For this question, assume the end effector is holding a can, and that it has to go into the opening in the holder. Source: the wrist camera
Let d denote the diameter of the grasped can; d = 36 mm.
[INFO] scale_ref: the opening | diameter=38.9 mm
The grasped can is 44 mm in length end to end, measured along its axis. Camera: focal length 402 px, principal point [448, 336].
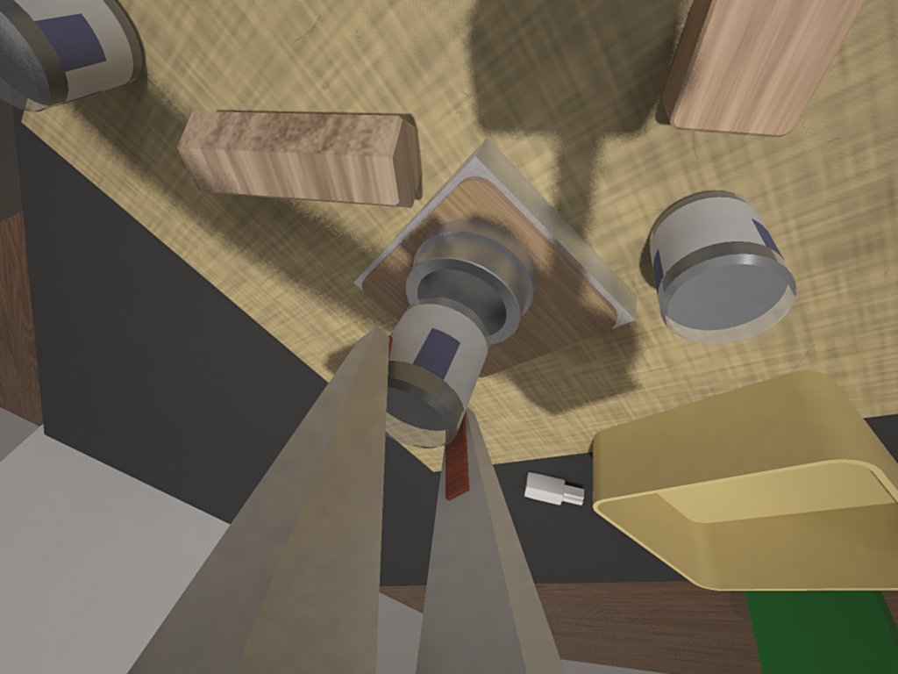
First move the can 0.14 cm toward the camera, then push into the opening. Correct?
No. Swing the can's rear end 6° away from the camera, pivoting on its leading end. Then make that move, and push it straight in.
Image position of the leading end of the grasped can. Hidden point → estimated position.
[447, 329]
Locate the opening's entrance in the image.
[460, 306]
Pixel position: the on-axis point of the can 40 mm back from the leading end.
[408, 408]
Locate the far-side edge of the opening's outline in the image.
[449, 331]
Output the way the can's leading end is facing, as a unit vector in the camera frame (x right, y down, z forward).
[0.33, -0.67, 0.67]
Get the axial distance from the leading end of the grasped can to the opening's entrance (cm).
1.26 cm
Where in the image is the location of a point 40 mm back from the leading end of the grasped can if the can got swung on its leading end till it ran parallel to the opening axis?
[408, 415]
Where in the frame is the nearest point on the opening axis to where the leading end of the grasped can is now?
[450, 328]
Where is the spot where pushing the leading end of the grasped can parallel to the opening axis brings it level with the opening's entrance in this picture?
[458, 307]
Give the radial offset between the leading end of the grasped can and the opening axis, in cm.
0.16 cm
